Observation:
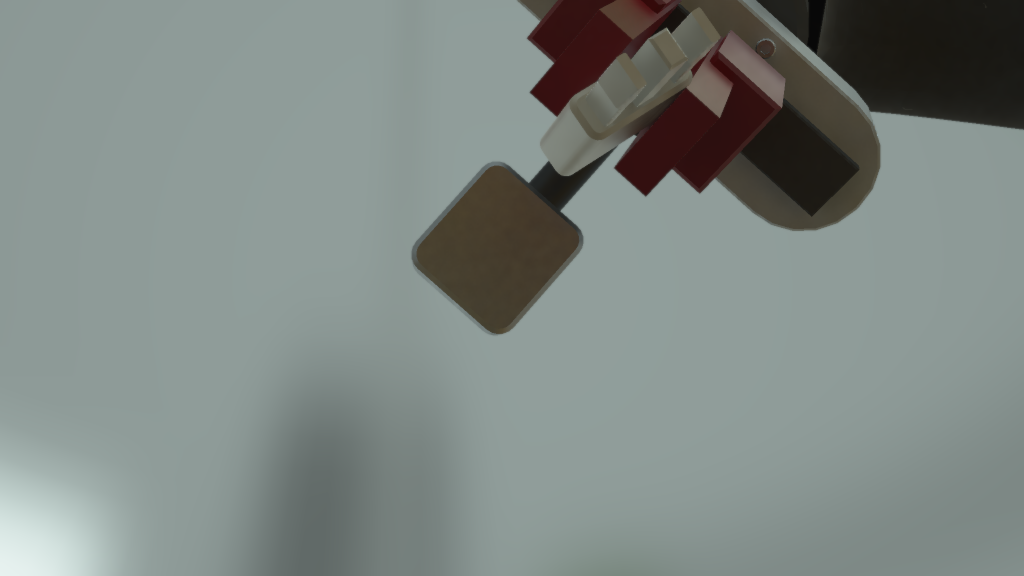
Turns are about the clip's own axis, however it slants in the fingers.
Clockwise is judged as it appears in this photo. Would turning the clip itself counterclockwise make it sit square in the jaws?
yes

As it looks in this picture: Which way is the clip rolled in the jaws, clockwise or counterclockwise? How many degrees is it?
15° clockwise
